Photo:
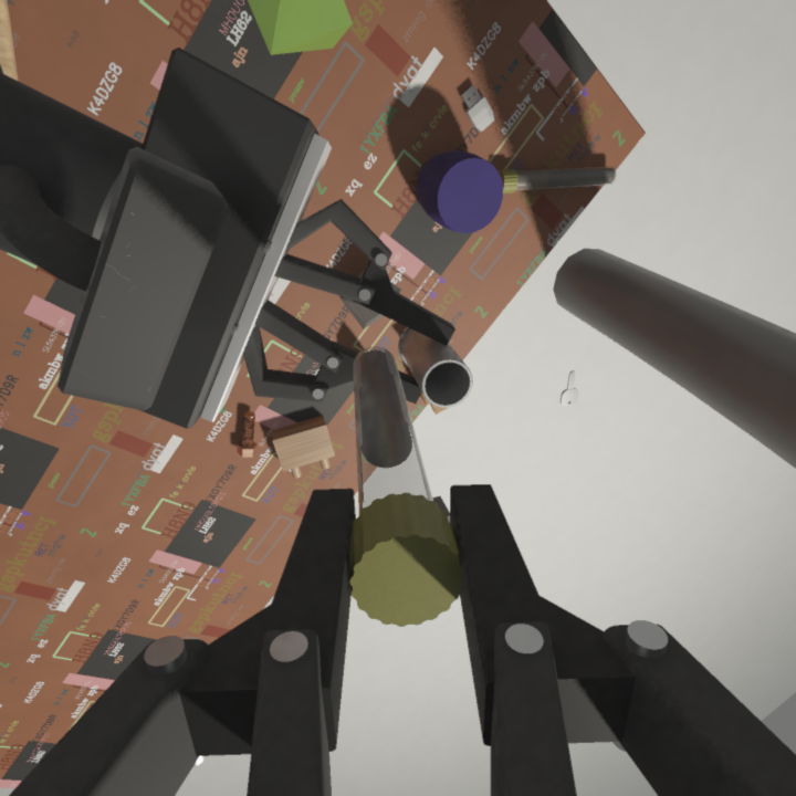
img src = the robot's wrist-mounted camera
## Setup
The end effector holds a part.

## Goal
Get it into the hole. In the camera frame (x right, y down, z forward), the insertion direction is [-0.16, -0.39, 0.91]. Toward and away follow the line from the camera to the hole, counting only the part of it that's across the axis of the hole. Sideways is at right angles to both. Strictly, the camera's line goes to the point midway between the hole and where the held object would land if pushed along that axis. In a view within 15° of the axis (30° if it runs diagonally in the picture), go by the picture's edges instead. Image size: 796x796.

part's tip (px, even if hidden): (374, 366)
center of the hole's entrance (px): (447, 384)
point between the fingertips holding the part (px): (402, 511)
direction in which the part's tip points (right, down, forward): [-0.10, -0.38, 0.92]
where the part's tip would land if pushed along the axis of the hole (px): (369, 350)

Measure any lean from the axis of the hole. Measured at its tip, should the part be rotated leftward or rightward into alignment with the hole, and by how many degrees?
Leftward, 3°

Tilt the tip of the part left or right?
Left

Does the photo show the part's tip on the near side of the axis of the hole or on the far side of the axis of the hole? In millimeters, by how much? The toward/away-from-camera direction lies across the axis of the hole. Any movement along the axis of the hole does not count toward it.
near side, 27.1 mm

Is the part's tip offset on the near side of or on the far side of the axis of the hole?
near side

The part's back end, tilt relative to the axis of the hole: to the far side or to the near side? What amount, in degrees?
near side, 2°

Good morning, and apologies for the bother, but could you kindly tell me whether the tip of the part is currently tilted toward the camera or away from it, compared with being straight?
Away

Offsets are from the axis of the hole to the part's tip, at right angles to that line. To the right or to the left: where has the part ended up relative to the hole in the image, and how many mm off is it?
To the left, 20.9 mm

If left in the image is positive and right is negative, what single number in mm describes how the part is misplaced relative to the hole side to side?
+20.9 mm
